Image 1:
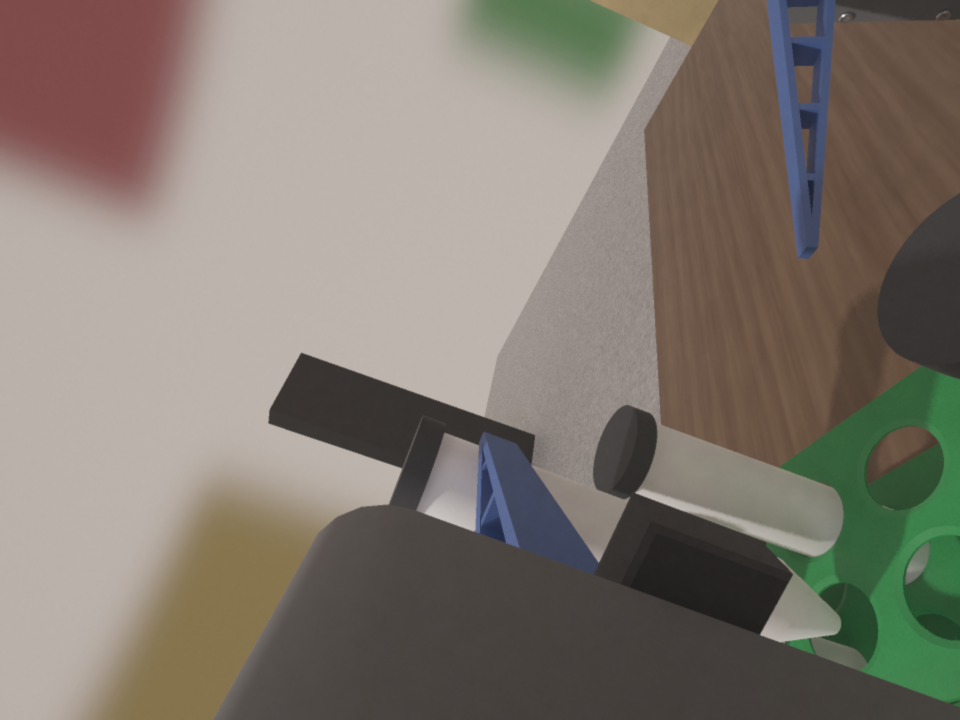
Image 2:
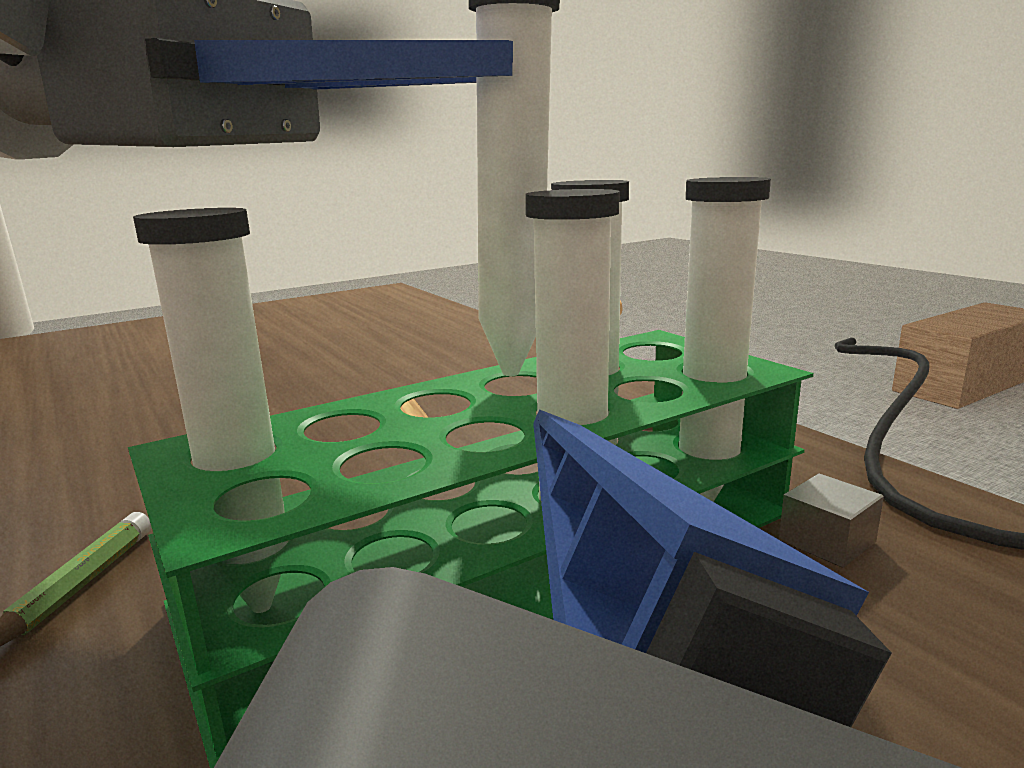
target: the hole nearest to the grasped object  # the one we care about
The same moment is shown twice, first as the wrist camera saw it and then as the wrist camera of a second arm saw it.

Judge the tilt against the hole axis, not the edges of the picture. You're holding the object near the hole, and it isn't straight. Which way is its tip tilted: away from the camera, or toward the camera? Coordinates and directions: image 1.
toward

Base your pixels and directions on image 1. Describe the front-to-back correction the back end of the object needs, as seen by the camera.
Leaning toward the camera

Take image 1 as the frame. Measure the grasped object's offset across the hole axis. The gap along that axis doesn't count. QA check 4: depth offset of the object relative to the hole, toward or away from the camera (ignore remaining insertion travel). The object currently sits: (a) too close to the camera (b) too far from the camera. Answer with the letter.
a

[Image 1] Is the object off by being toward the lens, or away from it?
Toward the lens, 2.3 mm.

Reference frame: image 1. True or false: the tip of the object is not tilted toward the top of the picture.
True

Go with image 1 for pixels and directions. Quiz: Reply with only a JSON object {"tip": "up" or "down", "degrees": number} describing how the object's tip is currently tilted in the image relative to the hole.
{"tip": "down", "degrees": 1.6}
